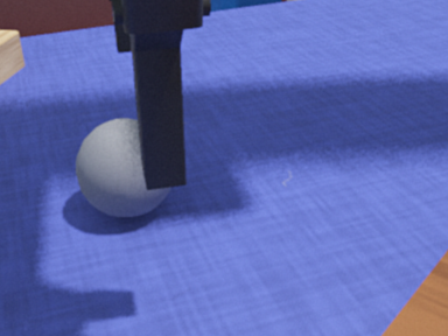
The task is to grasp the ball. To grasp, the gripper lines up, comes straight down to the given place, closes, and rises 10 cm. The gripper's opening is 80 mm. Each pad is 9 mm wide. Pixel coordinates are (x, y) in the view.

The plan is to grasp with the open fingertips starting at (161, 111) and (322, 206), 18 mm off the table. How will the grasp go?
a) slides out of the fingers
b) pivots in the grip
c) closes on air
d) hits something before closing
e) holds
c
